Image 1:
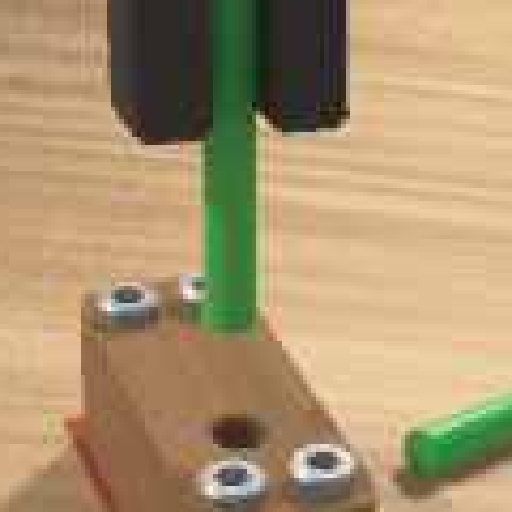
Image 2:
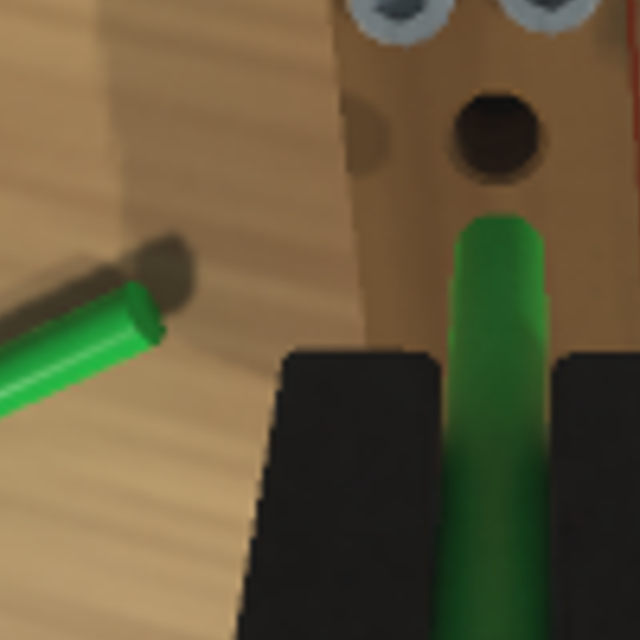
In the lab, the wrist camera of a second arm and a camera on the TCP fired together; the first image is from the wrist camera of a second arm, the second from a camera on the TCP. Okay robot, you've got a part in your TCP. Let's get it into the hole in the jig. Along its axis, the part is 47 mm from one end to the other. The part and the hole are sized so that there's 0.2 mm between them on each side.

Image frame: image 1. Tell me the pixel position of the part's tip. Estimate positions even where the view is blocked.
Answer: (230, 321)
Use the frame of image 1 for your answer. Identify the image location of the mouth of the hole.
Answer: (239, 431)
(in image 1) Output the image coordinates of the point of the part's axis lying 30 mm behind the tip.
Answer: (228, 31)
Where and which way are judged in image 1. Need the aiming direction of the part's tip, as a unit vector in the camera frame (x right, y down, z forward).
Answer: [0.04, 0.86, 0.50]
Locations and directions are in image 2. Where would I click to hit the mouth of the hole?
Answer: (496, 136)
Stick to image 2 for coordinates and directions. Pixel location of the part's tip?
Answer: (499, 253)
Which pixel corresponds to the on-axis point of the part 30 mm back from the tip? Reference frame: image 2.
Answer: (493, 546)
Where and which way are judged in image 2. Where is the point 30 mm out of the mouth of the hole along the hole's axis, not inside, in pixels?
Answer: (493, 322)
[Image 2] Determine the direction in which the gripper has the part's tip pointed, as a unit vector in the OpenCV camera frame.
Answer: [0.03, -0.30, 0.95]
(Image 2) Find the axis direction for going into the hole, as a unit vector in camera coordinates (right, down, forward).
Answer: [0.03, -0.20, 0.98]
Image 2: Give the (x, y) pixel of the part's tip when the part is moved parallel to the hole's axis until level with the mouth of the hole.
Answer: (500, 194)
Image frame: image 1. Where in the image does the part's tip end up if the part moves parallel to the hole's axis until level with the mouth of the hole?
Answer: (228, 410)
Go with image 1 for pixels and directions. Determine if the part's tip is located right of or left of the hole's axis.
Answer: left
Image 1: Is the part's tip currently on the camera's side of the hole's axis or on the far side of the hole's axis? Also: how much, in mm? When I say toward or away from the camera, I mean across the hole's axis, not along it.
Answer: far side, 3.7 mm
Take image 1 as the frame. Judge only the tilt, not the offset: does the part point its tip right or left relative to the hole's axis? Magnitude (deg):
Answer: right, 1.2 deg
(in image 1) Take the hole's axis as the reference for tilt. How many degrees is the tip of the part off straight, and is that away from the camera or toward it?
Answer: 5.6°, toward the camera
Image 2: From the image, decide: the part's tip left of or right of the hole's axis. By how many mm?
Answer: right, 0.3 mm
